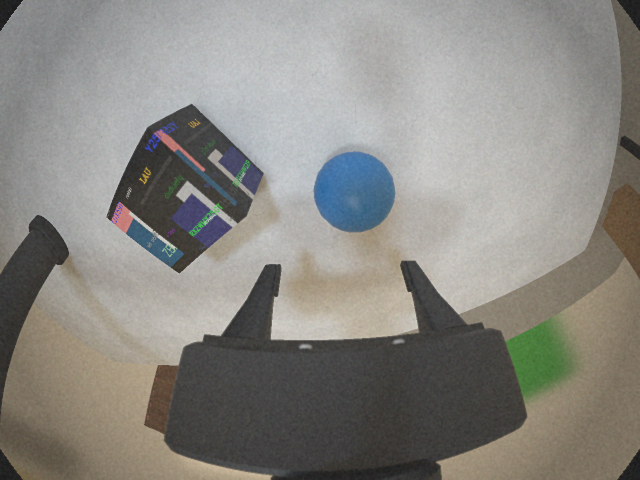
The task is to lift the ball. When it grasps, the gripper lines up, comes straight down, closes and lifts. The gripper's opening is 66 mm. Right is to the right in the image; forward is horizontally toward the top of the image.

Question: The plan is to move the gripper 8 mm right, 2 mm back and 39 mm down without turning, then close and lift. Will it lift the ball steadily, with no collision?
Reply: No

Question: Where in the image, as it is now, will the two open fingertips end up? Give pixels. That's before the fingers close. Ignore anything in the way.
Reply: (299, 223) and (396, 221)

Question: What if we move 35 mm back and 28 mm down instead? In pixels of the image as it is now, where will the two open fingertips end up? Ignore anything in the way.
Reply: (290, 268) and (380, 265)

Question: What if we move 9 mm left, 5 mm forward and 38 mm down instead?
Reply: (273, 217) and (374, 214)

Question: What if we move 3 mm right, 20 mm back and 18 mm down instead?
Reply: (292, 264) and (392, 262)

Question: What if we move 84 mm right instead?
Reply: (428, 263) and (507, 257)
